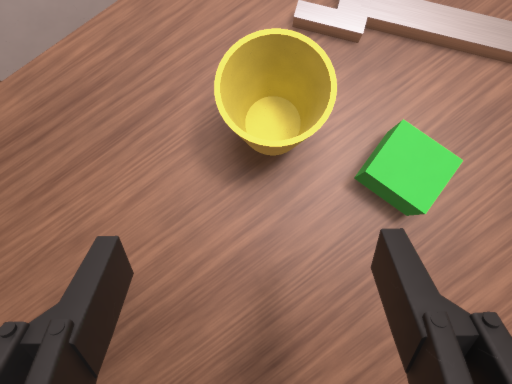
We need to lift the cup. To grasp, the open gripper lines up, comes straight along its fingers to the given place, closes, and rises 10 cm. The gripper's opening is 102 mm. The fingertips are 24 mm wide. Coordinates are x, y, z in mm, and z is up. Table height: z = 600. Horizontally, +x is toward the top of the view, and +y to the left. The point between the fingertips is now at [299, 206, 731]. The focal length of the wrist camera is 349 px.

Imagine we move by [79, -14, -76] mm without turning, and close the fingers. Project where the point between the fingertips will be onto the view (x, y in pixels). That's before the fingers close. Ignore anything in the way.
[276, 121]

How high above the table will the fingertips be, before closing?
55 mm

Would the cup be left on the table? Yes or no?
No
